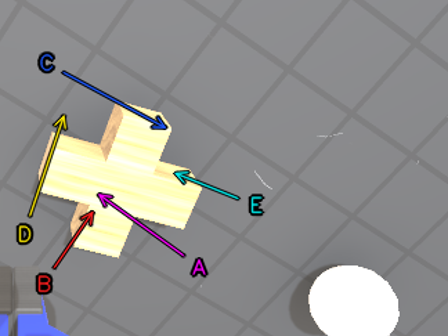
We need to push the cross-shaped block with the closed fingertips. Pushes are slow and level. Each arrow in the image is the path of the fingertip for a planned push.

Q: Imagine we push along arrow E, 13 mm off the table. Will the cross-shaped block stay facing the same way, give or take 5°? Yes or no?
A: No
